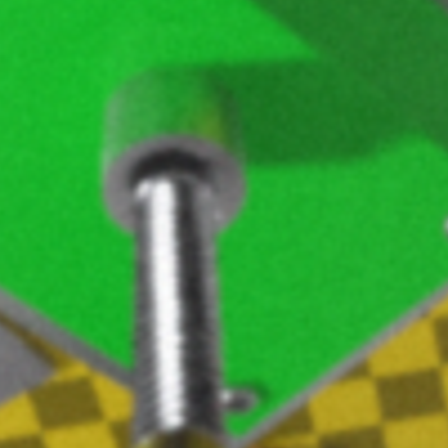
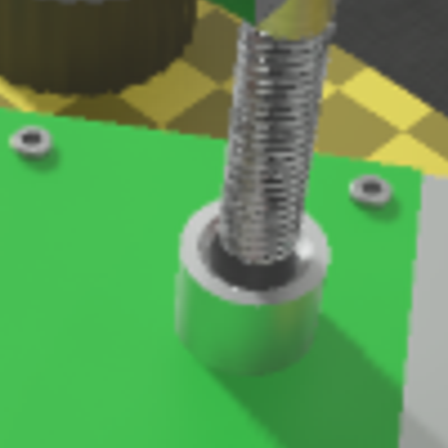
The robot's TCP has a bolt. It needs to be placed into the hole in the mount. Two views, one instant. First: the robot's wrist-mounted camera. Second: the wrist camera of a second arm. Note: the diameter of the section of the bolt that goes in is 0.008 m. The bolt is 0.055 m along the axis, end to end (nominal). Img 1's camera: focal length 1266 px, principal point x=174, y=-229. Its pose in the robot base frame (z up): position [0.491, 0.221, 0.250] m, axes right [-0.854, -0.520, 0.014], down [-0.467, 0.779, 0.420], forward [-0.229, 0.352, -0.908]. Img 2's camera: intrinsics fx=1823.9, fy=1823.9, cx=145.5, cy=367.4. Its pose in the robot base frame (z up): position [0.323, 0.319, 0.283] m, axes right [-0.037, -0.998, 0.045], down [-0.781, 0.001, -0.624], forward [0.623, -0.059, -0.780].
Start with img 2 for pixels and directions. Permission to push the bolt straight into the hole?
Yes. It's lined up and straight, so push it straight in.
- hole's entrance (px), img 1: x=174, y=190
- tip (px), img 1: x=174, y=201
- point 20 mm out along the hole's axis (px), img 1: x=177, y=357
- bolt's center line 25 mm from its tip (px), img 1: x=179, y=425
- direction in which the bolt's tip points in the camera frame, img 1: [-0.02, -0.42, 0.91]
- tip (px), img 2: x=258, y=235
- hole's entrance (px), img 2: x=254, y=249
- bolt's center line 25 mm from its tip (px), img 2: x=285, y=37
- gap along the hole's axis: 1.8 mm
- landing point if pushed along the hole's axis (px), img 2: x=256, y=248
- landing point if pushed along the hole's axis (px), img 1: x=174, y=188
